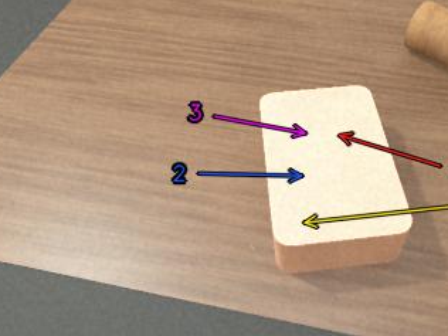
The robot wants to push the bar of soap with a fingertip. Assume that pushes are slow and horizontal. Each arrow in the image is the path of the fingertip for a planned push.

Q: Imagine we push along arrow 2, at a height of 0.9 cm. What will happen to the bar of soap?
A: It slides along with almost no turn.
